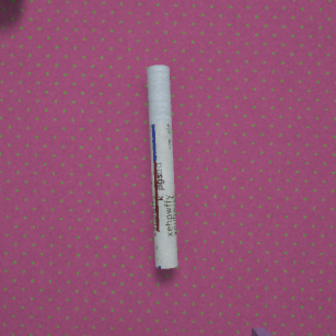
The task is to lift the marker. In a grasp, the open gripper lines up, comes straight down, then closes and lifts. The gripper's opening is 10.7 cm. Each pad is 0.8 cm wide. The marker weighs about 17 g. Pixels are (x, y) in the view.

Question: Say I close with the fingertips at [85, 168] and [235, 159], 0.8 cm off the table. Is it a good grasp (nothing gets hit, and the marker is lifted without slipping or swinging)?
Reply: Yes
